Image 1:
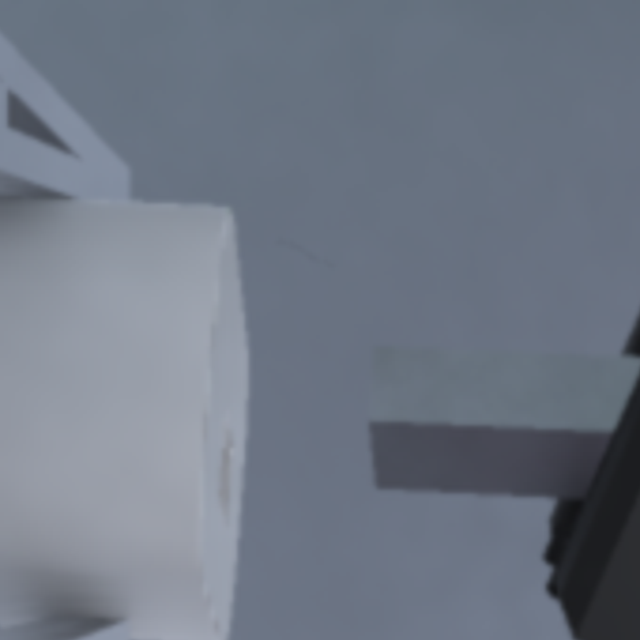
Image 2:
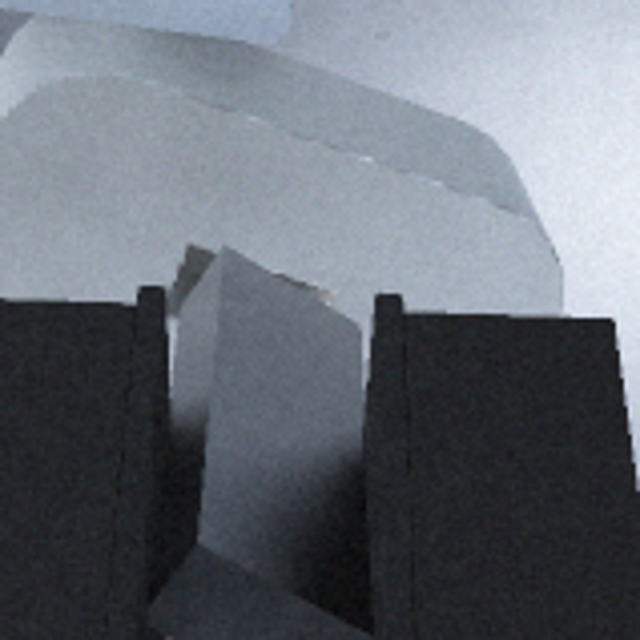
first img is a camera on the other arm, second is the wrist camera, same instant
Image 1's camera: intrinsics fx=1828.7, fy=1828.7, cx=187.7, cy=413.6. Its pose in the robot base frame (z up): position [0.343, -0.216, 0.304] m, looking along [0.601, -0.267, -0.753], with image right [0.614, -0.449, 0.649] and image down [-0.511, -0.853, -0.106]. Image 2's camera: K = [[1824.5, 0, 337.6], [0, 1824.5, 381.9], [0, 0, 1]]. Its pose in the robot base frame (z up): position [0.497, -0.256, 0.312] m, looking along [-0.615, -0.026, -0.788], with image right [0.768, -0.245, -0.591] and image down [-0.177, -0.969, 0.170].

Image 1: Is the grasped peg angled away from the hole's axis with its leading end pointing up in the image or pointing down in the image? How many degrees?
down, 1°
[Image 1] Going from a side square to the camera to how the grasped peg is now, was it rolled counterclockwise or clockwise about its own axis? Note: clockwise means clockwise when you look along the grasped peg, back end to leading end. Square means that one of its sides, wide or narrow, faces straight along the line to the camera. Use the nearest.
clockwise
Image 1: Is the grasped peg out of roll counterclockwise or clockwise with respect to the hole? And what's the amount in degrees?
clockwise, 11°
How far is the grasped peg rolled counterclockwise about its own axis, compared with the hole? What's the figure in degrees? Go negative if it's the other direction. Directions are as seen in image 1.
-11
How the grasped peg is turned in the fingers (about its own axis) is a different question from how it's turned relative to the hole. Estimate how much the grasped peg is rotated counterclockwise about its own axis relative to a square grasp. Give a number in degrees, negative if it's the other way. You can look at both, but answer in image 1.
-31
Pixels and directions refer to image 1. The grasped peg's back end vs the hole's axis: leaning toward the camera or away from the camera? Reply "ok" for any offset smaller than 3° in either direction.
toward
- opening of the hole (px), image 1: (226, 470)
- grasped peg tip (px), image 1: (375, 419)
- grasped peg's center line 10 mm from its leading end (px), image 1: (529, 426)
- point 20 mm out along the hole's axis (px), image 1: (532, 490)
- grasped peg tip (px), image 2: (270, 316)
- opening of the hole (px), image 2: (247, 303)
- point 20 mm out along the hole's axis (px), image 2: (269, 453)
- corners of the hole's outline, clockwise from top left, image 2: (189, 245), (332, 293), (302, 358), (161, 314)
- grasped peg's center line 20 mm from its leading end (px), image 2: (266, 475)
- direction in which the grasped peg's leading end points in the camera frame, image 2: [-0.02, -0.47, 0.88]
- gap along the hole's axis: 0.95 cm
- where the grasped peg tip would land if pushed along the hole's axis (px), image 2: (260, 252)
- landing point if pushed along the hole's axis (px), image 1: (230, 410)
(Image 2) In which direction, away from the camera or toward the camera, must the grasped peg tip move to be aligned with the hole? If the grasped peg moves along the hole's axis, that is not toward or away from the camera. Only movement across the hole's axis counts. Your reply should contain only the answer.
away
